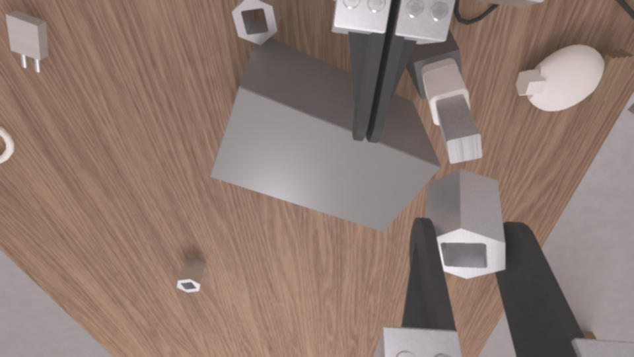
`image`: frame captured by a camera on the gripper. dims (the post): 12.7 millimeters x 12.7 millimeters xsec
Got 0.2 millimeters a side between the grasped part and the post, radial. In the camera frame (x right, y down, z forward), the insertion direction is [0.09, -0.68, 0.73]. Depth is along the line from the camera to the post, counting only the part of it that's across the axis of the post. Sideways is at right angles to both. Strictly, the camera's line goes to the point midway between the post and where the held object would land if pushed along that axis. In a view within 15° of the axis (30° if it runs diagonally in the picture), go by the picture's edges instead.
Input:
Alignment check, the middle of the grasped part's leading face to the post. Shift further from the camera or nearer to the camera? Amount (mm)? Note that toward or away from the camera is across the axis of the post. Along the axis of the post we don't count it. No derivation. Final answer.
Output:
Nearer, 1.4 mm
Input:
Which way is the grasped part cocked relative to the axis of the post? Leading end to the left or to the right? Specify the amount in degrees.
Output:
Right, 10°
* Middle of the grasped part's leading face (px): (462, 194)
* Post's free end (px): (464, 149)
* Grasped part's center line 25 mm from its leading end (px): (463, 250)
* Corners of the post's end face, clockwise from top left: (446, 140), (480, 133), (482, 157), (450, 164)
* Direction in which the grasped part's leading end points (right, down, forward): [0.27, -0.68, 0.68]
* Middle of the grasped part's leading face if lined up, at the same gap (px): (477, 188)
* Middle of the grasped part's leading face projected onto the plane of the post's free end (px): (451, 155)
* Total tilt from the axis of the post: 10°
